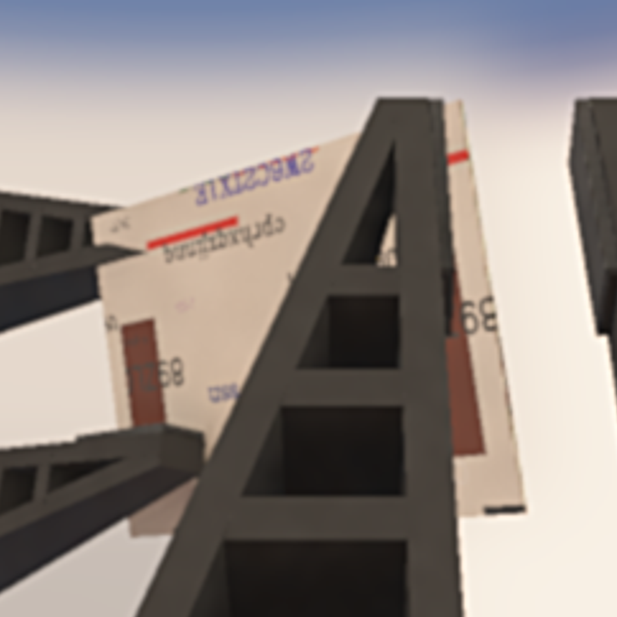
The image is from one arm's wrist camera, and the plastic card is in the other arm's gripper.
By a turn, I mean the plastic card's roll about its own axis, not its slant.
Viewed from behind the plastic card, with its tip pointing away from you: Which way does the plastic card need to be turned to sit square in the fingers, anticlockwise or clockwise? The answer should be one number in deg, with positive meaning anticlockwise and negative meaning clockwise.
17
